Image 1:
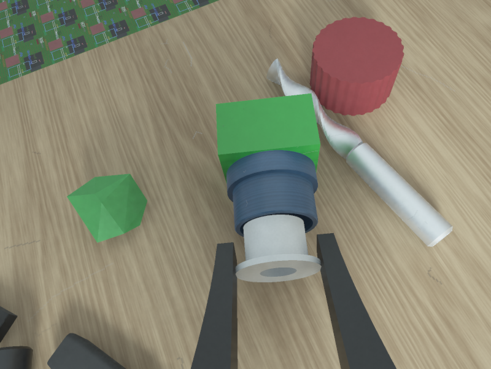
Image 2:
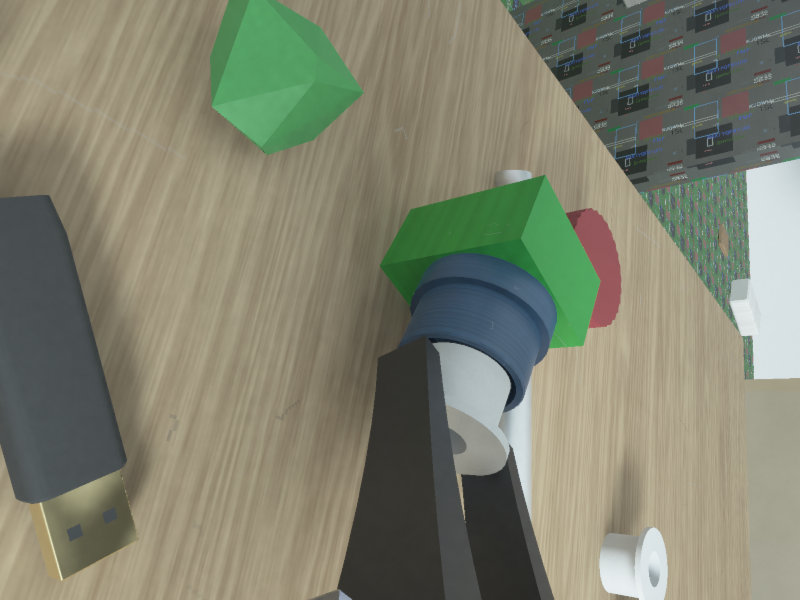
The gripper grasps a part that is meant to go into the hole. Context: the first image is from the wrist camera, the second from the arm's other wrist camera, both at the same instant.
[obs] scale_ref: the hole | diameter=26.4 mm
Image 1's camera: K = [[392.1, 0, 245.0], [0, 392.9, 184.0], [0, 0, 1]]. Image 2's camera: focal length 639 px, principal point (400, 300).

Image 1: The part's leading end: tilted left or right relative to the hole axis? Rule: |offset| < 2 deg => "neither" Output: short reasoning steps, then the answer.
Leading end at (273, 226)
10 mm back along its center line: (276, 253)
If it were straight, that would be at (276, 253)
The difference has a component of 0.0 px right
At about 2.91 px/mm, that's 0.0 / 2.91 = 0.0 mm
Its rear end leans asin(0.0 / 10) = 0° that way
So: neither
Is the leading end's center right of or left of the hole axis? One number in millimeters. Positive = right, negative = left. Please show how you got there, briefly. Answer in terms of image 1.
Leading end at (273, 226), hole at (276, 227)
Gap along the axis ≈ 0.2 mm
Pushed straight in, it lands at (273, 225)
Its miss has a component of 2.7 px left
Scale that way ≈ 2.8 px/mm
Offset = 2.7 / 2.8 = 1.0 mm
So: -1.0
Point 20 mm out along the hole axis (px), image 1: (282, 283)
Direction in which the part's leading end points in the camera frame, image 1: [-0.07, -0.89, 0.44]
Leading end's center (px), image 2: (462, 373)
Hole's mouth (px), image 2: (458, 376)
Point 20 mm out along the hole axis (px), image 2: (427, 453)
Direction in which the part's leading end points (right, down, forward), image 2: [0.37, -0.73, 0.58]
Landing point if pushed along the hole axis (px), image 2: (463, 373)
